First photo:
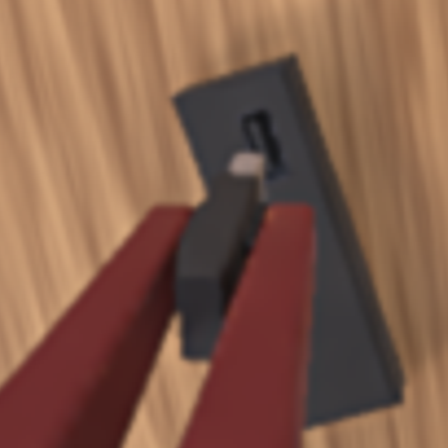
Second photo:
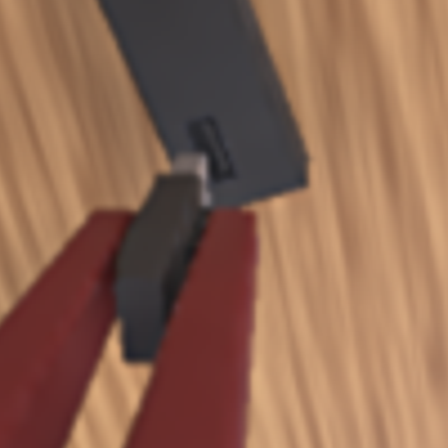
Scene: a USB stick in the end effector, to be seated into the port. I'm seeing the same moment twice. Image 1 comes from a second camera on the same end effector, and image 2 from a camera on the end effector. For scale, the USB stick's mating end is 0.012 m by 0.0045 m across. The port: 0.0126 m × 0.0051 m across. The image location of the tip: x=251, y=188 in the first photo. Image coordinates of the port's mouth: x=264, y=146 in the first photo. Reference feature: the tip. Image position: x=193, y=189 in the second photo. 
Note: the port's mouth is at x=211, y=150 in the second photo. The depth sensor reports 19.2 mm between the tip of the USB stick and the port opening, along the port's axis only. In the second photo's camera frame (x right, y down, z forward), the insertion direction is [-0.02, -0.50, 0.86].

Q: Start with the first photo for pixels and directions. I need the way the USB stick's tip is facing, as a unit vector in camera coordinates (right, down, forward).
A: [0.01, -0.39, 0.92]
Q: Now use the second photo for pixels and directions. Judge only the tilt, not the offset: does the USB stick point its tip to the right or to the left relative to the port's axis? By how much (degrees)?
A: right, 3 degrees
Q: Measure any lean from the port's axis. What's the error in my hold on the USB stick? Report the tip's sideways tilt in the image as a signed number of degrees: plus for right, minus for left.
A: 3°
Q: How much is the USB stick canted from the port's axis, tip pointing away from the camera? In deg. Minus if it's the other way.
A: 6
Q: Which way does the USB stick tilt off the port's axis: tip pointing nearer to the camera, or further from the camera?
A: further
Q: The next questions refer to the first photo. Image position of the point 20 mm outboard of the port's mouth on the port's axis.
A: x=243, y=173
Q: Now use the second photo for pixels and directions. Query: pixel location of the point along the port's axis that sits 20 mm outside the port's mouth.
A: x=199, y=207
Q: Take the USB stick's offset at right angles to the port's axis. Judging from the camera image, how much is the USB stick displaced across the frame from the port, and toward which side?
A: 1.6 mm toward the left
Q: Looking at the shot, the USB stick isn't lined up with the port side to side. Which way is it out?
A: Left
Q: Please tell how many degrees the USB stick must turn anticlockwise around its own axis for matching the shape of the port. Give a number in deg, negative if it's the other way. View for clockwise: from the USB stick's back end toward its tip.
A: 18
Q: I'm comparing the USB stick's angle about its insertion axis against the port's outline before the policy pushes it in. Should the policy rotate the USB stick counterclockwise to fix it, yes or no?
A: Yes.
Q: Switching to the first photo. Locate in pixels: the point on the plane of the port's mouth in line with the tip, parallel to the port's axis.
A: x=270, y=161
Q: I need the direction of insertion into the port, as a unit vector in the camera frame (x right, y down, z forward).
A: [0.04, -0.28, 0.96]
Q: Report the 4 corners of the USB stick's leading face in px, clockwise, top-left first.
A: x=235, y=154, x=263, y=154, x=266, y=222, x=239, y=222
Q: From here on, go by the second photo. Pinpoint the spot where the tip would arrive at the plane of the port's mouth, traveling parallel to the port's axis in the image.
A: x=204, y=136
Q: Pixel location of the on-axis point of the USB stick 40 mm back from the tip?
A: x=148, y=303
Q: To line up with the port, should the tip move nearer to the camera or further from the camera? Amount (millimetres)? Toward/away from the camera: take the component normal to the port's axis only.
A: further, 2.5 mm
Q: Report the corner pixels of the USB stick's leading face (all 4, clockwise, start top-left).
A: x=177, y=153, x=205, y=153, x=208, y=223, x=181, y=223
